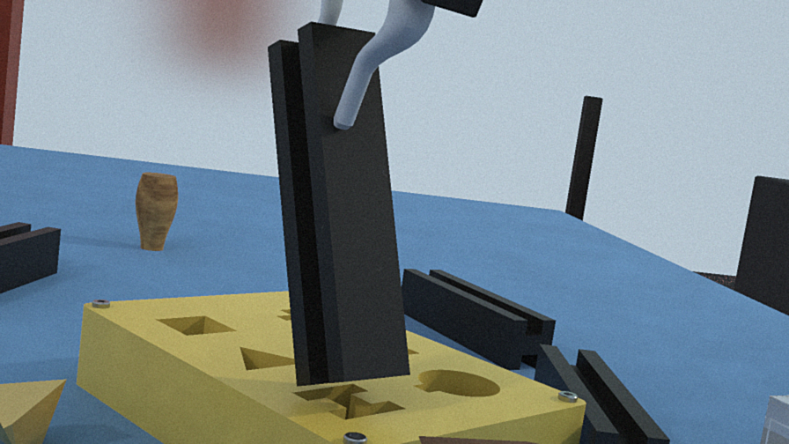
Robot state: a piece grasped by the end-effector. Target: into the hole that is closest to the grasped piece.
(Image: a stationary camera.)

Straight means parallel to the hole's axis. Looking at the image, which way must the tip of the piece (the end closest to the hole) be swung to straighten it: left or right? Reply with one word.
left

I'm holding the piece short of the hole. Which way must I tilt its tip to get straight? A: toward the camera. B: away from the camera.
B

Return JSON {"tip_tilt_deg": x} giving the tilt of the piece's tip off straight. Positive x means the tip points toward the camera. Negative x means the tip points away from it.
{"tip_tilt_deg": 17}

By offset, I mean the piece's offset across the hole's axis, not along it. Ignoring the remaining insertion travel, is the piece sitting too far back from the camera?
No.
